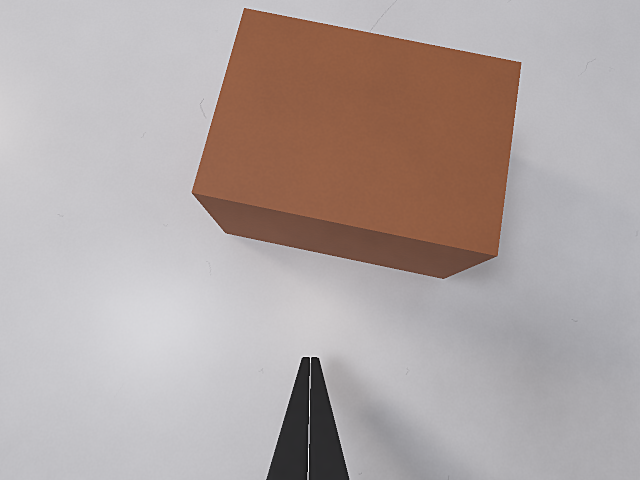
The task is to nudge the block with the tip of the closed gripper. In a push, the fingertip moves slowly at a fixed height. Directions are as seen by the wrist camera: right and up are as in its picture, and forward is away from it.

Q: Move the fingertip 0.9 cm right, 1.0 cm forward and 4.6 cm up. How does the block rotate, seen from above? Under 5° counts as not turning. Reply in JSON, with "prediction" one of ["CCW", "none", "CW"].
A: {"prediction": "none"}
